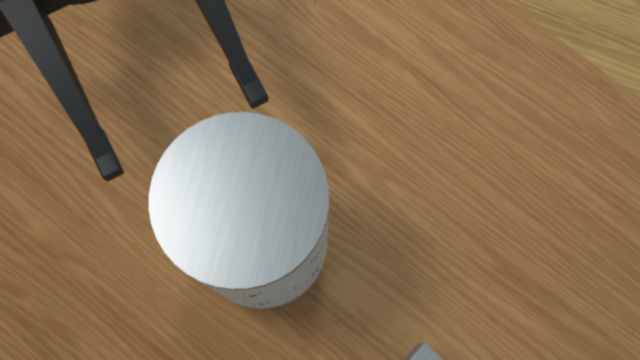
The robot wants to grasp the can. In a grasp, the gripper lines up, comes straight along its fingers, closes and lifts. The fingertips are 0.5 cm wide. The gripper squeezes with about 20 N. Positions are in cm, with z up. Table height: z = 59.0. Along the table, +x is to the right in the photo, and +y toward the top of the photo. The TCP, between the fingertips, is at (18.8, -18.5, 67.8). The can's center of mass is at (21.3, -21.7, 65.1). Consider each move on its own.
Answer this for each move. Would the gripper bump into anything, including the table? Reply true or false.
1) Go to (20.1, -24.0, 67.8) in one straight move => true
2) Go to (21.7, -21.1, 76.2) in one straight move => false
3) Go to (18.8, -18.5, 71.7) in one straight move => false
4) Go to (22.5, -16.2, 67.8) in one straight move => false
